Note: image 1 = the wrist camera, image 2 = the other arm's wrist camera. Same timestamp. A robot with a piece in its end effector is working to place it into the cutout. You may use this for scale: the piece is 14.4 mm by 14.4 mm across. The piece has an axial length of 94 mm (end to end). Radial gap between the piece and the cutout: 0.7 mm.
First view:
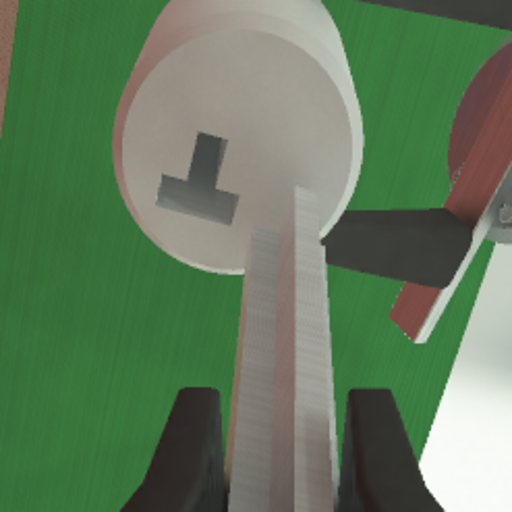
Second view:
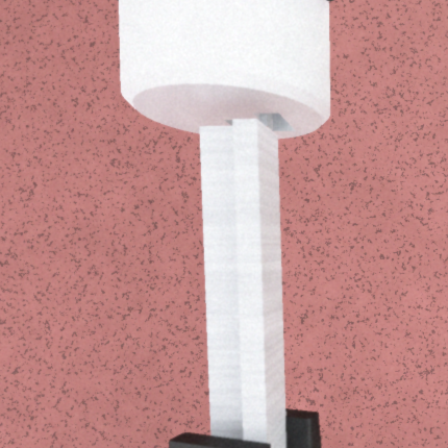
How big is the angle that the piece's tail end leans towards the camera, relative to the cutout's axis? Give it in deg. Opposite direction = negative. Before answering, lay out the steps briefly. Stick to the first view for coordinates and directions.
If it were straight, the piece would be seen about 25° from end-on
It's seen about 24° from end-on
Its tail end leans 25 - 24 = 1° towards the camera, so its tip points away from the camera
Answer: +1
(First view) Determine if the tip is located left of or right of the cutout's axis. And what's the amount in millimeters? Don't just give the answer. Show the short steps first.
Tip at (293, 225), cutout at (202, 177)
Gap along the axis ≈ 6.9 mm
Pushed straight in, it lands at (292, 210)
Its miss has a component of 91.3 px right
Scale that way ≈ 5.08 px/mm
Offset = 91.3 / 5.08 = 18.0 mm
Answer: right, 18.0 mm
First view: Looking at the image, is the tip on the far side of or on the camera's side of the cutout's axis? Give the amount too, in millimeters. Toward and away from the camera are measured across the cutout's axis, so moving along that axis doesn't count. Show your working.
The first view: tip at (293, 225), cutout at (202, 177)
The second view: tip at (236, 128), cutout at (258, 122)
Let g be the gap along the axis, d the offset away from the first view's camera, and s the offset to the right in the first view
s ≈ 18.0 mm
In the first view it looks 5.4 mm out along the axis: 0.37 g + 0.92 d - 0.15 s = 5.4
In the second view it looks 1.6 mm out along the axis: 0.96 g - 0.15 d - 0.23 s = 1.6
Solving: g = 6.9 mm, d = 6.0 mm
Answer: far side, 6.0 mm
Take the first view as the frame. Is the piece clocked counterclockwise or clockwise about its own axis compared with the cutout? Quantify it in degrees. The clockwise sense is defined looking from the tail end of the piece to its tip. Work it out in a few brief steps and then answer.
Across its tip, its midline runs from (257, 215) to (328, 235)
Matched to the cutout, that would run from (257, 215) to (328, 235)
So it's rolled about 0°
Answer: 0 degrees
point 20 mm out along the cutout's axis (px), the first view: (195, 222)
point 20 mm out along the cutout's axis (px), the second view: (259, 198)
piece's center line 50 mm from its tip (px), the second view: (243, 348)
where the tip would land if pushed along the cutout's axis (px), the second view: (235, 97)
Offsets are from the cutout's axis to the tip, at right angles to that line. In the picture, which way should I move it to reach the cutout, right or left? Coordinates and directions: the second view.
right
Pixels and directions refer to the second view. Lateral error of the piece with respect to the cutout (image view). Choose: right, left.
Left
